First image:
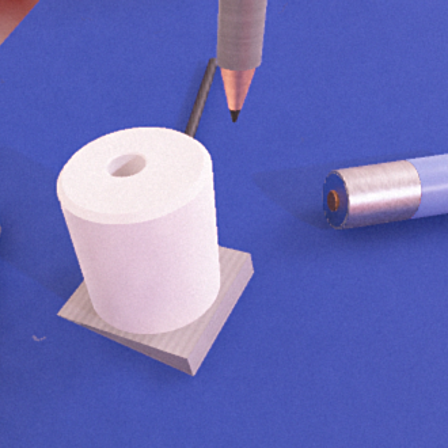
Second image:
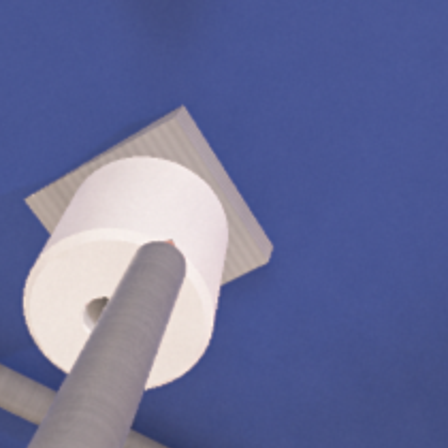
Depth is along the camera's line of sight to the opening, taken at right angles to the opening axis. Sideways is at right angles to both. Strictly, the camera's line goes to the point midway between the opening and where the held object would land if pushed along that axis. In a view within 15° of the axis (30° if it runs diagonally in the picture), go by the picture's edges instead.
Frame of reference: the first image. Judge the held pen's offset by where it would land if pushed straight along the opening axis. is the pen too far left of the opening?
no

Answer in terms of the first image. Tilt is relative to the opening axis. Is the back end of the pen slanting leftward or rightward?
It slants rightward.

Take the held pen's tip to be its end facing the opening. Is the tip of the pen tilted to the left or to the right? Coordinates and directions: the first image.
The tip is tilted to the left.

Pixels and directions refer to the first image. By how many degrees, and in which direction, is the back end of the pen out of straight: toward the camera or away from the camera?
4°, away from the camera

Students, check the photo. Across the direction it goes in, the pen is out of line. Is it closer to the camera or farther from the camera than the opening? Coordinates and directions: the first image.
Closer

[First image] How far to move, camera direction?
2.6 mm away from the camera.
